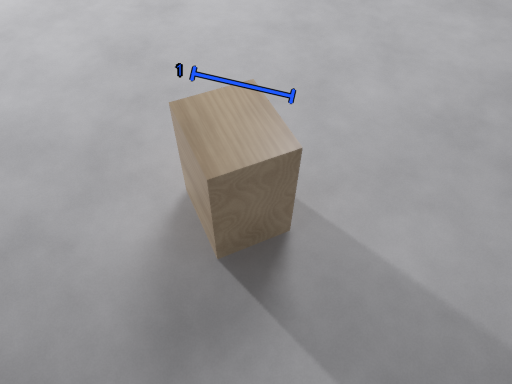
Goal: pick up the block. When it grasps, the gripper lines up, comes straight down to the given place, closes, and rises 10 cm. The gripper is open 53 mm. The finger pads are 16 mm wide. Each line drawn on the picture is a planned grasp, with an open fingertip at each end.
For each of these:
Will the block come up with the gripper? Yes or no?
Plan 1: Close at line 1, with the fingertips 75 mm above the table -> No
